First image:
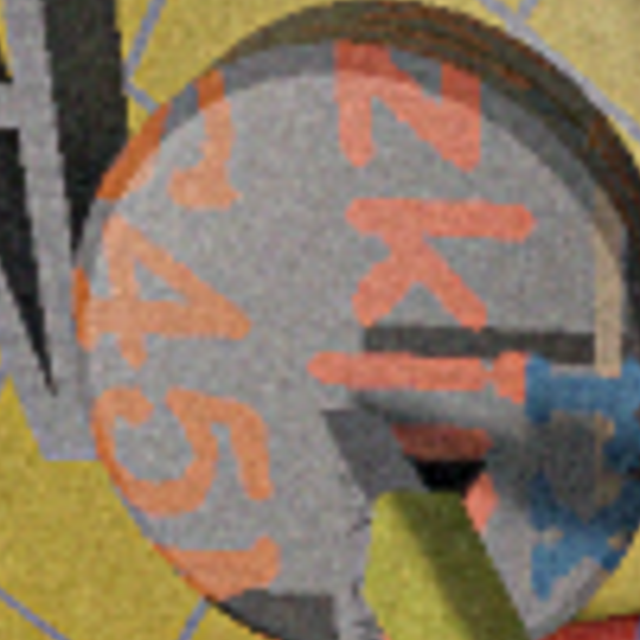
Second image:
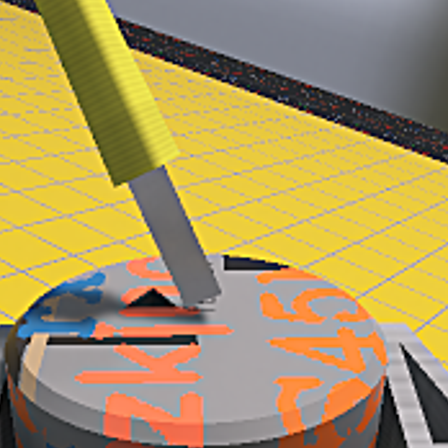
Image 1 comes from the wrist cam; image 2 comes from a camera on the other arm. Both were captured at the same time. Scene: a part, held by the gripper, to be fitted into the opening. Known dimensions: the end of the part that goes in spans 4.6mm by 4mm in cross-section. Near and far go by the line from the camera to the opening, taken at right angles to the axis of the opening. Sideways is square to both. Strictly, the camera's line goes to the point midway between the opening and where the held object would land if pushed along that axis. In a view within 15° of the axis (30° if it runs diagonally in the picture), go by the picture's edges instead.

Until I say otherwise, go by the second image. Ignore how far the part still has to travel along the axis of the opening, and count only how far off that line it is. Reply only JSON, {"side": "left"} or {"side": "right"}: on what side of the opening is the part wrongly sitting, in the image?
{"side": "right"}
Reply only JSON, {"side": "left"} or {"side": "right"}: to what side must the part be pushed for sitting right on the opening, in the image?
{"side": "left"}
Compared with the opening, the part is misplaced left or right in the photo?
Right
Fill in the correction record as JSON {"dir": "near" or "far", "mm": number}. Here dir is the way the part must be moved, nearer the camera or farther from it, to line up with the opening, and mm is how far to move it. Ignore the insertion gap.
{"dir": "far", "mm": 4.4}
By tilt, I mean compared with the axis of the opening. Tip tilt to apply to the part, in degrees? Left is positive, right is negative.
+24°
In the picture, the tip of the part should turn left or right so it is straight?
left
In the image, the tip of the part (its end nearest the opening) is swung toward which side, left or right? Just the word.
right
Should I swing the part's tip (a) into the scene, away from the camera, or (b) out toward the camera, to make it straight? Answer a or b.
a
